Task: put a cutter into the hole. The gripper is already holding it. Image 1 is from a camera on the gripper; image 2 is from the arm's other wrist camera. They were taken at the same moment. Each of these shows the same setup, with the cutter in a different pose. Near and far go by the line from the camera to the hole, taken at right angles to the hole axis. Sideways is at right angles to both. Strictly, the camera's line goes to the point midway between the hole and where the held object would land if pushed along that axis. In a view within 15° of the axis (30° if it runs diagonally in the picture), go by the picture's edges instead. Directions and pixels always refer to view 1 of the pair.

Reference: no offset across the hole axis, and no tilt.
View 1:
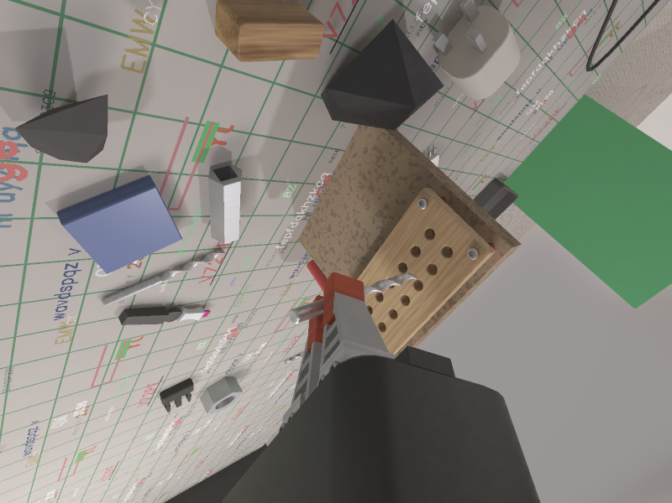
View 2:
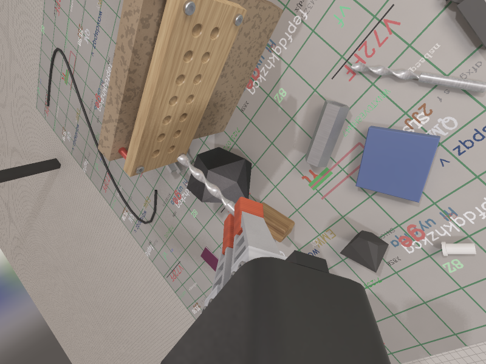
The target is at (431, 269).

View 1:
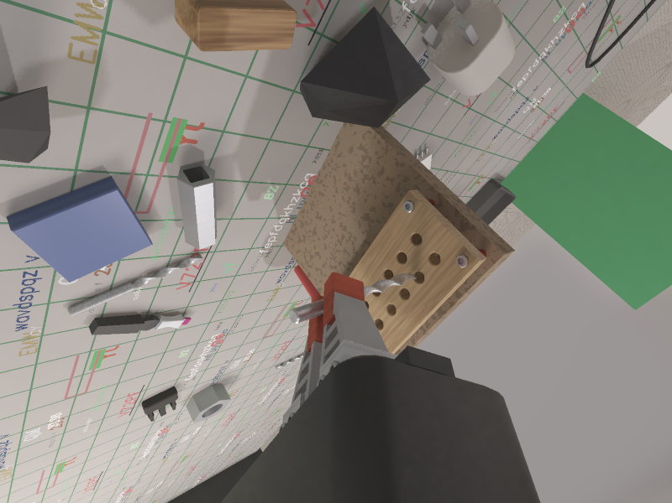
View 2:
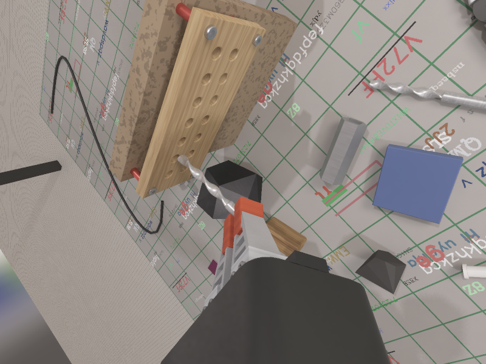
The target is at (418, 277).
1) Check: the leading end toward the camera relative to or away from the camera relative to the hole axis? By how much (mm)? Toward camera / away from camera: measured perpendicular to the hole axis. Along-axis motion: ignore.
away, 2.9 mm
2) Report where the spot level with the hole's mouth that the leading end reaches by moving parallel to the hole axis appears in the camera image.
(413, 275)

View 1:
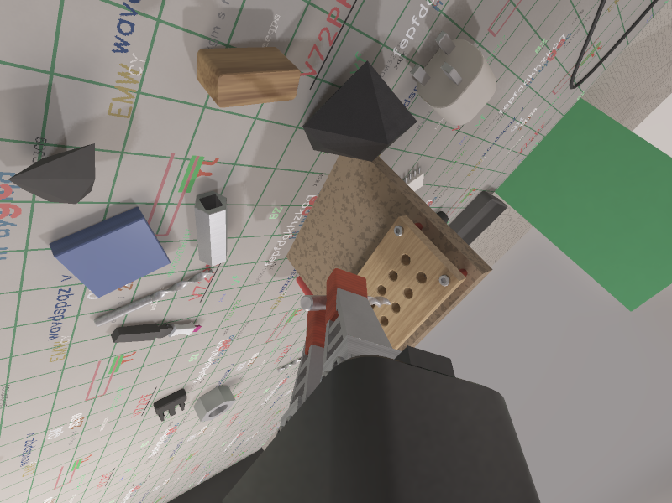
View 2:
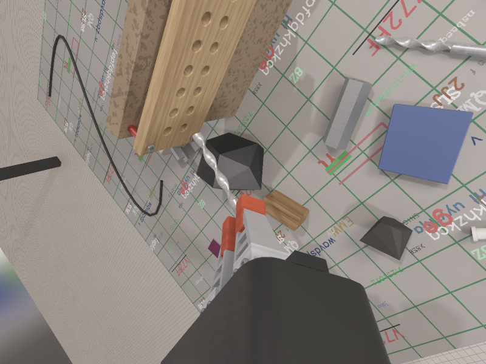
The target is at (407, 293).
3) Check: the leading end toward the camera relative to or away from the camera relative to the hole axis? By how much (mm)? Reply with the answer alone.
away, 0.1 mm
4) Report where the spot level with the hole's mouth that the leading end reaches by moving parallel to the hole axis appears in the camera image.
(407, 293)

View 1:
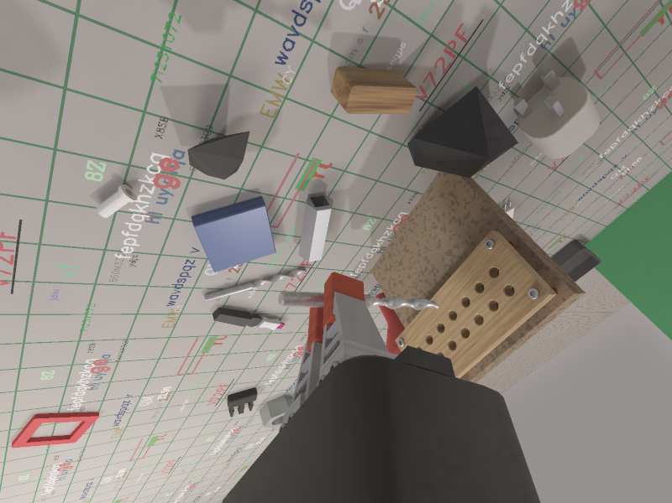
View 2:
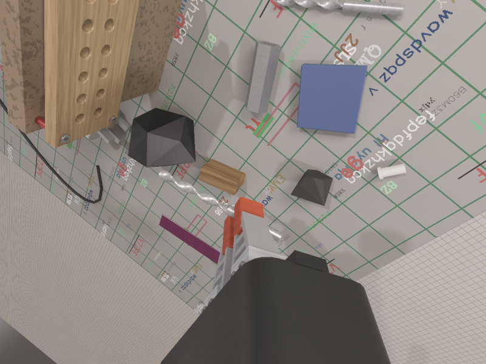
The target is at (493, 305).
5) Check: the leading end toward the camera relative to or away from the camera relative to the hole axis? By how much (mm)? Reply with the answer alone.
toward, 9.5 mm
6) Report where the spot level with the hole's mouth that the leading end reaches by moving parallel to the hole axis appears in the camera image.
(507, 298)

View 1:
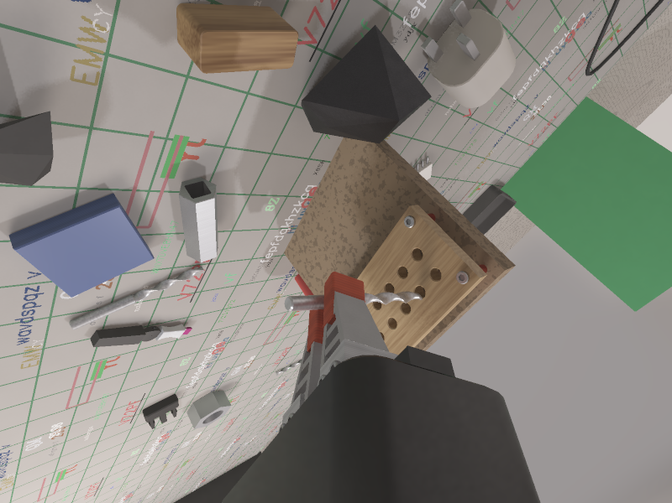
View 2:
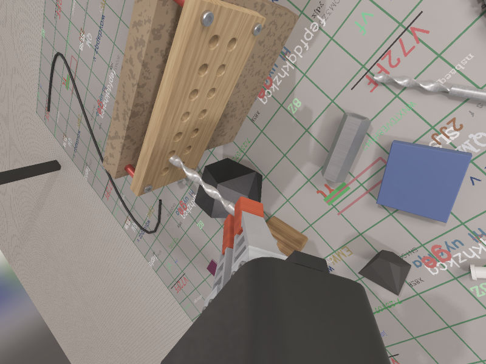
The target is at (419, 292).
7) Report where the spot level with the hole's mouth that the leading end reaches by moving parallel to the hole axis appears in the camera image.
(421, 295)
